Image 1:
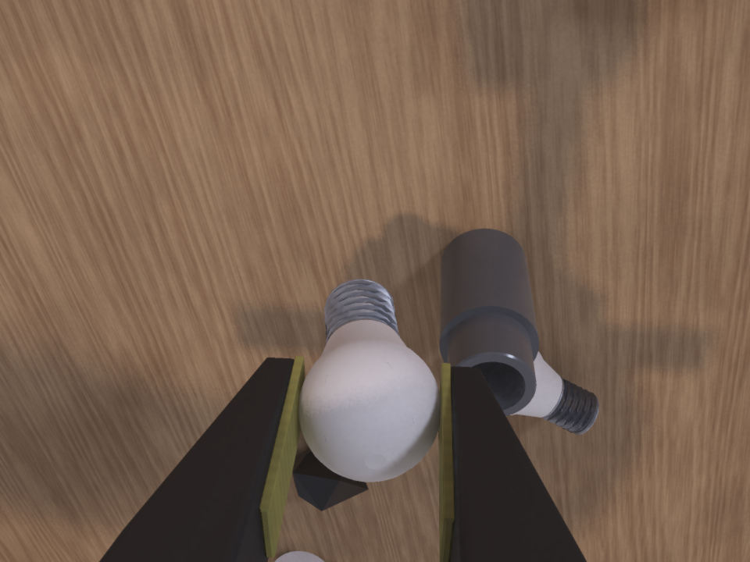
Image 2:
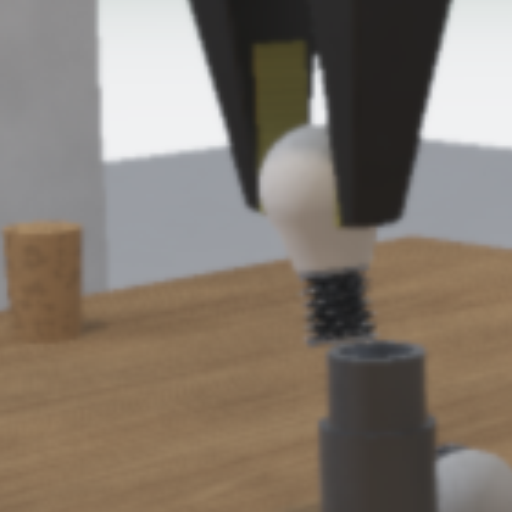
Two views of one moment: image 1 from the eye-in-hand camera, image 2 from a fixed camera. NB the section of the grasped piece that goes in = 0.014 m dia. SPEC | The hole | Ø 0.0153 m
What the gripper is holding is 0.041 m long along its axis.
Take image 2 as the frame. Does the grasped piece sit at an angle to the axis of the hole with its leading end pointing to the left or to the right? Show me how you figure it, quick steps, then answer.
Leading end at [342, 342]
30 mm back along its center line: [323, 182]
If it were straight, that would be at [339, 183]
The difference has a component of 15.5 px to the left
At about 5.46 px/mm, that's 15.5 / 5.46 = 2.8 mm
Its back end leans asin(2.8 / 30) = 5° that way, so its leading end points to the right
Answer: Right
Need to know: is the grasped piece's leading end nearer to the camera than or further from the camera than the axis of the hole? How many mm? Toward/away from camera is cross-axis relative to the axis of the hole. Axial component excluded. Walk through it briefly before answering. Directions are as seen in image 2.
Image 2: leading end at [342, 342], hole at [376, 350]
Image 1: leading end at [359, 305], hole at [491, 387]
Let g be the gap along the axis, d the offset away from image 2's camera, and s the offset to the right in image 2
s ≈ -6.5 mm
In image 2 it looks 1.7 mm out along the axis: 0.98 g + 0.2 d = 1.7
In image 1 it looks -25.0 mm across the axis (right is positive): 0.73 d - 0.69 s = -25.0
Solving: g = 10.0 mm, d = -40.4 mm
Answer: 40.4 mm nearer
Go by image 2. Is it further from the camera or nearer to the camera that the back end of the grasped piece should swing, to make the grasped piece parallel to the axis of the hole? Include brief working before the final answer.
If it were straight, the grasped piece would be seen about 78° from end-on
It's seen about 86° from end-on
Its back end leans 86 - 78 = 8° further from the camera, so its leading end points nearer to the camera
Answer: Nearer
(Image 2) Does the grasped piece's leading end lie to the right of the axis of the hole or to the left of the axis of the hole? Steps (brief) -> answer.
Leading end at [342, 342], hole at [376, 350]
Gap along the axis ≈ 10.2 mm
Pushed straight in, it lands at [343, 395]
Its miss has a component of 33.7 px to the left
Scale that way ≈ 5.17 px/mm
Offset = 33.7 / 5.17 = 6.5 mm
Answer: Left
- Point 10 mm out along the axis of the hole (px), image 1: [493, 418]
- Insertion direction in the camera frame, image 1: [0.08, -0.55, 0.83]
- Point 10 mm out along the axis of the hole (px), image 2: [375, 302]
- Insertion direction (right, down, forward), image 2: [-0.01, 0.99, 0.17]
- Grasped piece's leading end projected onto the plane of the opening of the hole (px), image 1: [363, 277]
